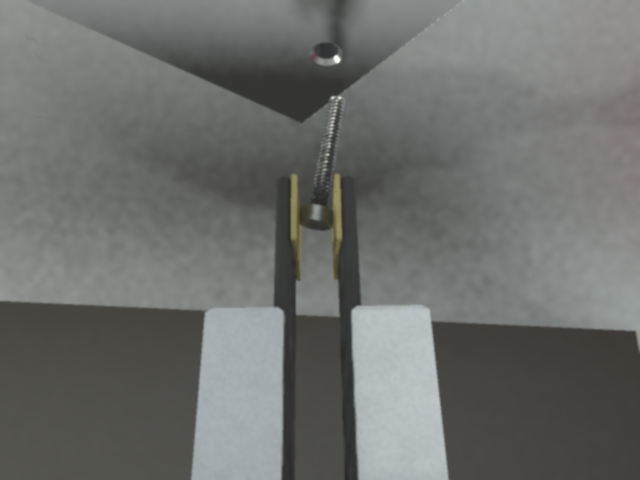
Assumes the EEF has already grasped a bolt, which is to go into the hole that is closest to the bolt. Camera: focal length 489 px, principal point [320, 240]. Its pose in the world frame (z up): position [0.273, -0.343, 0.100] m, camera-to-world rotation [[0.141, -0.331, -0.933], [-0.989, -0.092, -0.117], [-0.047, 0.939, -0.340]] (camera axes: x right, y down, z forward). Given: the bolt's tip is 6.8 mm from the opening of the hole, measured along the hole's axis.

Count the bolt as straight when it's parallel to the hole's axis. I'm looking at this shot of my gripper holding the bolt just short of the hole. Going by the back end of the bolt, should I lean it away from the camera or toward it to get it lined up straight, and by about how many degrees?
Toward the camera, 6°
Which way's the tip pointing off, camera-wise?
Toward the camera.
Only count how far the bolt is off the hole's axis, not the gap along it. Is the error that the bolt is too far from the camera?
Yes
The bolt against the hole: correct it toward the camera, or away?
toward the camera
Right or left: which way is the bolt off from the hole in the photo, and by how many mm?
Right, 3.2 mm
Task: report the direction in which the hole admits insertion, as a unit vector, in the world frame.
[0.00, 0.00, -1.00]
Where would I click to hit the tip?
[338, 100]
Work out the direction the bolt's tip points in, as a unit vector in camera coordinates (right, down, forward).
[0.17, -0.96, 0.23]
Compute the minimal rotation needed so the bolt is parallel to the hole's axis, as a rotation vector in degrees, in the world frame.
[6, 7, 0]
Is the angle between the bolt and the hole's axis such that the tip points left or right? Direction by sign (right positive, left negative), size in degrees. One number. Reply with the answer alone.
+7
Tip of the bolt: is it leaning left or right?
Right.
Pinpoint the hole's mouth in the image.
[326, 54]
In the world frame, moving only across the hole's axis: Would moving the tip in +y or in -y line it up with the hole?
+y
